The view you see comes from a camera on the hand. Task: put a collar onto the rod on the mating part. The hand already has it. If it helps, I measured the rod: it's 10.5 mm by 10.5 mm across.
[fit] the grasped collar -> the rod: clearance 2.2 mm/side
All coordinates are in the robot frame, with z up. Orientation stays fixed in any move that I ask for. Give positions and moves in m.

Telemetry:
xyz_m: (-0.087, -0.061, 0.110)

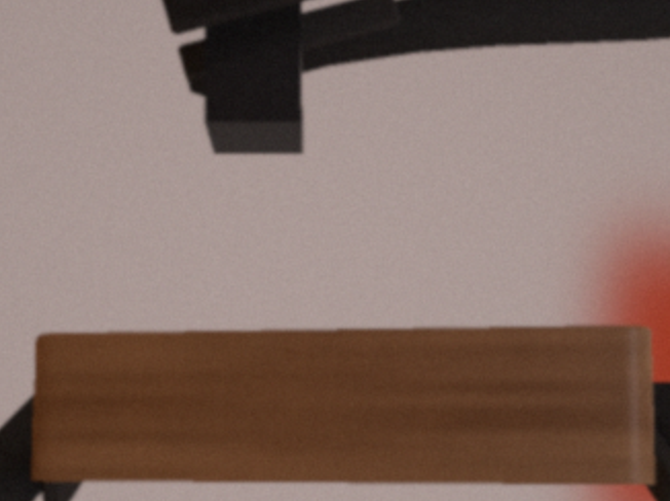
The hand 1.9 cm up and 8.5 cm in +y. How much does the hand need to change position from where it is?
(0.000, 0.085, 0.019)
